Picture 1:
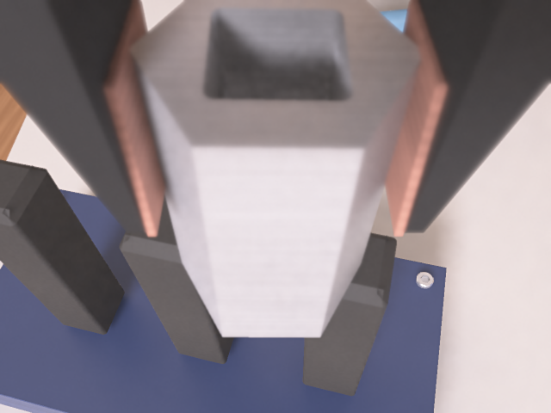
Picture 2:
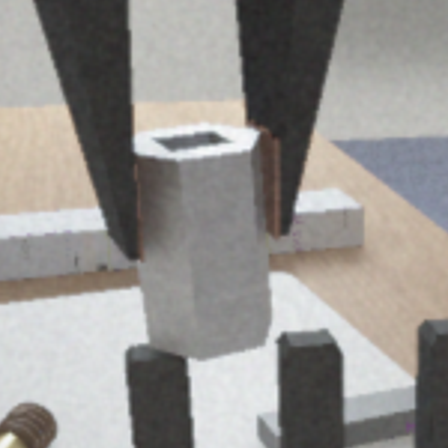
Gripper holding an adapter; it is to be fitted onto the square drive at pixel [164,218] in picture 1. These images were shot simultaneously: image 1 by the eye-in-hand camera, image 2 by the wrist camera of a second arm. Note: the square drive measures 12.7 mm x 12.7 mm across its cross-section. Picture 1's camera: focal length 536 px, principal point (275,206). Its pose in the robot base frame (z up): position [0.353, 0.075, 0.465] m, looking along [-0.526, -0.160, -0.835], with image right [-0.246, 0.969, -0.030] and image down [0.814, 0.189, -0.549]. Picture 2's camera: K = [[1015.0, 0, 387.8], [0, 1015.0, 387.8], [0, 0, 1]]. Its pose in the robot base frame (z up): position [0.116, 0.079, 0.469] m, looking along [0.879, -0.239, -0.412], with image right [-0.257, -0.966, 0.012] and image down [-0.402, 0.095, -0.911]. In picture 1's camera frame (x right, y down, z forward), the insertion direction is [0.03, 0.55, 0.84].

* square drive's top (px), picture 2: (309,337)
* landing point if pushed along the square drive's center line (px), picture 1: (271,266)
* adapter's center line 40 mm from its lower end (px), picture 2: (192,143)
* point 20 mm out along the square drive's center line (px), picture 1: (134,140)
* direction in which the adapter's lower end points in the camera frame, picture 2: [0.02, 0.89, 0.46]

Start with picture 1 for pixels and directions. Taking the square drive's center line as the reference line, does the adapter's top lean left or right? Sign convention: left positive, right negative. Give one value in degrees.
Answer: -3.3

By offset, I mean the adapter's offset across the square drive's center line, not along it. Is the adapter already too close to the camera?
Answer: Yes
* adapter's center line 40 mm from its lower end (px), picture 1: (277,55)
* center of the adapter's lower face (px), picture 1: (271,264)

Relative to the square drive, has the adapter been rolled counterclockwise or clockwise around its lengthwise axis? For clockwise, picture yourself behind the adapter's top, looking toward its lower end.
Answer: counterclockwise

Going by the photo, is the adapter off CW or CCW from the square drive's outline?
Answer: It's off 14.3° CCW.
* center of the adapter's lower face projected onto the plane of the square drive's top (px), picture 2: (213,337)
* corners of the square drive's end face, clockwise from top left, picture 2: (280,330), (328,326), (338,344), (288,348)
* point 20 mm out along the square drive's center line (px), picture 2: (307,245)
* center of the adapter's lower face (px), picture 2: (212,333)

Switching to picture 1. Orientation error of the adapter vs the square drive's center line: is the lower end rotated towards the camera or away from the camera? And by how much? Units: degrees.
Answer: towards, 1.0 deg
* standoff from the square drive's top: 1 mm

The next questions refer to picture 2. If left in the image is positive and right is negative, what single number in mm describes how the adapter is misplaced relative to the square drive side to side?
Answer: +20 mm

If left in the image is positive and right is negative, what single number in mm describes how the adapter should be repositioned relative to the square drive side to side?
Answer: -20 mm
